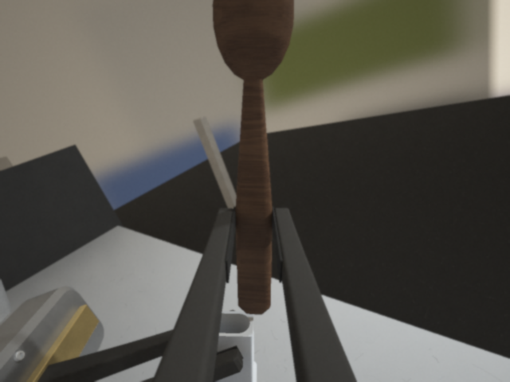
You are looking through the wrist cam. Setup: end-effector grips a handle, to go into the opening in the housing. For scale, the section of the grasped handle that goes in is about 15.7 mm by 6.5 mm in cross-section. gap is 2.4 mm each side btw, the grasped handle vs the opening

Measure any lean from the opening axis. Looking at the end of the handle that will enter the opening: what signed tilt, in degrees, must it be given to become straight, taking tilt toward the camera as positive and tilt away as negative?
-4°

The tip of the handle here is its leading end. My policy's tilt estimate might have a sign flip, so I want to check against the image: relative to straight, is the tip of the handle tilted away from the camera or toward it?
The tip is tilted toward the camera.

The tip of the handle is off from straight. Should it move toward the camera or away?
away

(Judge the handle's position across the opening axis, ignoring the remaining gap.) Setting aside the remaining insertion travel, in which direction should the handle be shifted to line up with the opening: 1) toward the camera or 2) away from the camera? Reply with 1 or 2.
1

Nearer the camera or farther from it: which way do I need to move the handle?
Nearer the camera.

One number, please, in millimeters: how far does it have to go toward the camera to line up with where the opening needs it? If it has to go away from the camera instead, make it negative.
+2.3 mm

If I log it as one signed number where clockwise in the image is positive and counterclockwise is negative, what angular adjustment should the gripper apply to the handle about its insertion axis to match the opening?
-4°

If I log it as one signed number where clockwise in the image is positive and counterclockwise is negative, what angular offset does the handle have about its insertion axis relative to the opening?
4°

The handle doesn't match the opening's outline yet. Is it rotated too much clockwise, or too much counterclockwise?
It's rotated too much clockwise.

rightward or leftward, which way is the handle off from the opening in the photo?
rightward

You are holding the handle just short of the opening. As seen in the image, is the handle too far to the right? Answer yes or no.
Yes

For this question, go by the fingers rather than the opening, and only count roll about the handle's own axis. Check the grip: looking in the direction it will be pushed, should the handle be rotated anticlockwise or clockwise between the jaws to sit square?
It should be rotated anticlockwise between the jaws.

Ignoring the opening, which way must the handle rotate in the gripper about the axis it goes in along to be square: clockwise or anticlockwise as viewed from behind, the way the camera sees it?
anticlockwise
